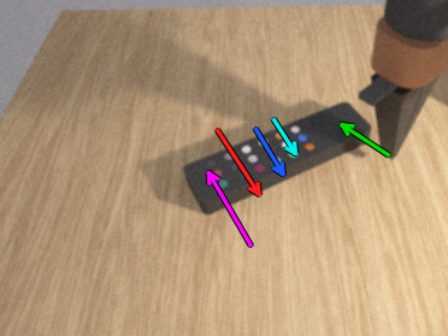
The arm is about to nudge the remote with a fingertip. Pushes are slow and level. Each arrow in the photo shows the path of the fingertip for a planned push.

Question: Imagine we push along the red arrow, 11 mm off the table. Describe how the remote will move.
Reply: It slides, and turns counterclockwise by about 35° (seen from above).
